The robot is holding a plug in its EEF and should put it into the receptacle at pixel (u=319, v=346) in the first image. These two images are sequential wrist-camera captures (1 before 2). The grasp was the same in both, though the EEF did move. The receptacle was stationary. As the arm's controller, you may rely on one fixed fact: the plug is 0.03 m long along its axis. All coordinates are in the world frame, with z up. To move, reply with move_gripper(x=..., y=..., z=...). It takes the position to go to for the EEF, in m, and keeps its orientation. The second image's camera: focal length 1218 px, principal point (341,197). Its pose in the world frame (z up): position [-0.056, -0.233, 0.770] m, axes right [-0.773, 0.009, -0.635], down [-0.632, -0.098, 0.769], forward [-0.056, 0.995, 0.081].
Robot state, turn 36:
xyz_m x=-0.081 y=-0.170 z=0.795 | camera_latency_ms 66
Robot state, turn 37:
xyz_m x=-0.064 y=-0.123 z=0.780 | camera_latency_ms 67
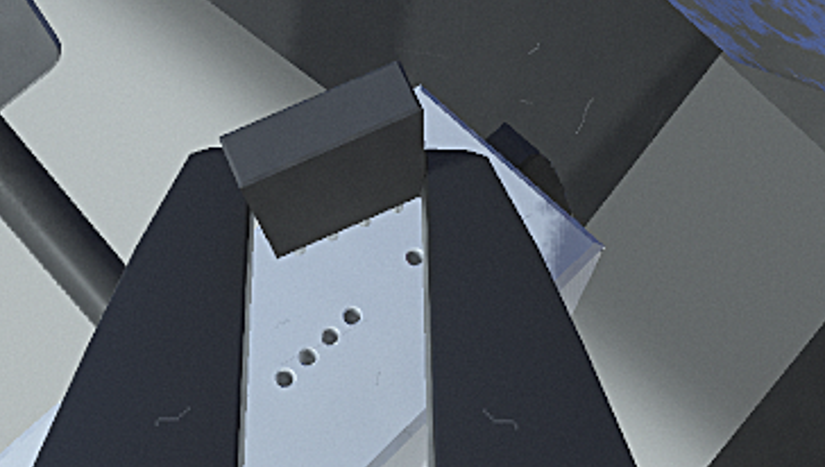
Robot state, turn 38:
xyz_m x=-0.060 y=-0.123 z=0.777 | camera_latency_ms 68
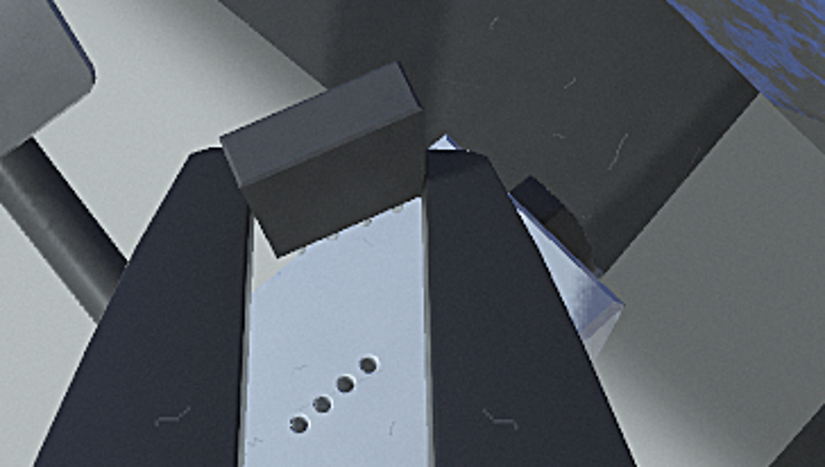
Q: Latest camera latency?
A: 68 ms
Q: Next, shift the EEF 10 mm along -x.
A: move_gripper(x=-0.070, y=-0.123, z=0.777)
